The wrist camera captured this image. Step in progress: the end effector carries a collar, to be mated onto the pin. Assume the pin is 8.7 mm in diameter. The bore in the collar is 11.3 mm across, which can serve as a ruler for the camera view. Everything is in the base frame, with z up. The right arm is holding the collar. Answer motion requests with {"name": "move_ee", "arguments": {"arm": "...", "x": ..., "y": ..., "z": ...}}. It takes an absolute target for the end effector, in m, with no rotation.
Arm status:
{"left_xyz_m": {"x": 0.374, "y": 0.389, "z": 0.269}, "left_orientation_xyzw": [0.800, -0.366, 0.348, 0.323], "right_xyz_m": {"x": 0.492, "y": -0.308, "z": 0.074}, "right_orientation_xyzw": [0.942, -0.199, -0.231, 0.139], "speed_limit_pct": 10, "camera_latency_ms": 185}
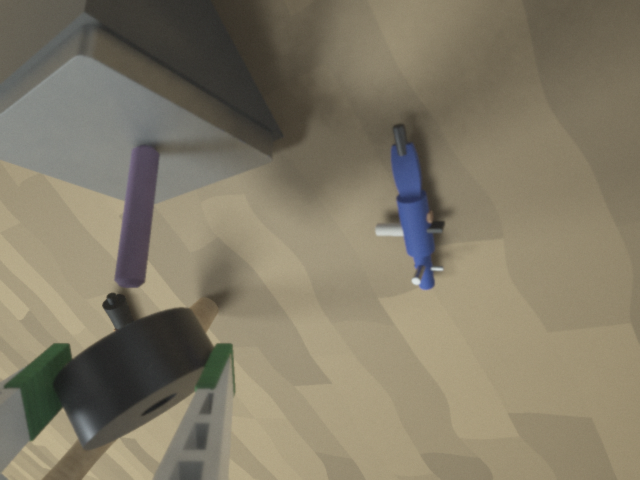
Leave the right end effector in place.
{"name": "move_ee", "arguments": {"arm": "right", "x": 0.492, "y": -0.308, "z": 0.074}}
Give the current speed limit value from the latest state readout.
10%
